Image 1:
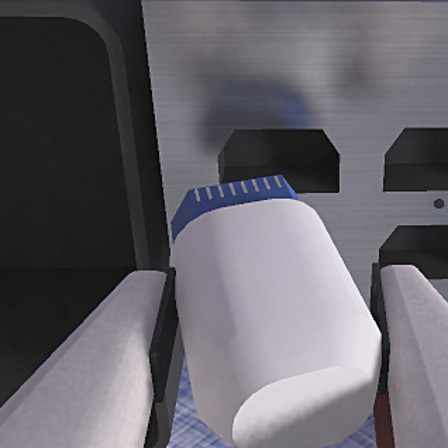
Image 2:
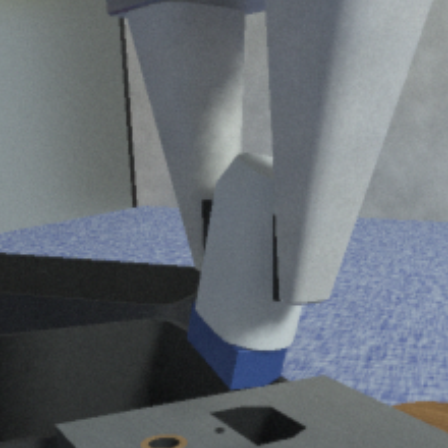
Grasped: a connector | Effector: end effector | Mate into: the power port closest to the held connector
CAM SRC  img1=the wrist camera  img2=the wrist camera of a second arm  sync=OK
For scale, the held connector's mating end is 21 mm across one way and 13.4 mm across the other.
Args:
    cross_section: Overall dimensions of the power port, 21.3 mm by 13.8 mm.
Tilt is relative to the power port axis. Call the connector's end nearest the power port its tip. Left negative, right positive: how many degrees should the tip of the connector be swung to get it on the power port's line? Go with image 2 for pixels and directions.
11°
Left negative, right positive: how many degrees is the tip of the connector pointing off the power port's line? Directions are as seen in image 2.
-11°
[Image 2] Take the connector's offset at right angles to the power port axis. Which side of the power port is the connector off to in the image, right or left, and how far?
Left, 5.0 mm
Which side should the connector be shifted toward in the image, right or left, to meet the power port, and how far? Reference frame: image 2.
Right, 5.0 mm
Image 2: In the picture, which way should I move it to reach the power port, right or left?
right
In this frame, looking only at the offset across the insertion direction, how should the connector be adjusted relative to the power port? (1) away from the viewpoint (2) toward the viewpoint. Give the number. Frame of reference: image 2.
2
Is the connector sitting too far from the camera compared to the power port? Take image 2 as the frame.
Yes
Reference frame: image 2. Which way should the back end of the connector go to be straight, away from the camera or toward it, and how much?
Away from the camera, 11 degrees.
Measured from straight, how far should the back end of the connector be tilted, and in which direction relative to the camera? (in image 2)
11°, away from the camera
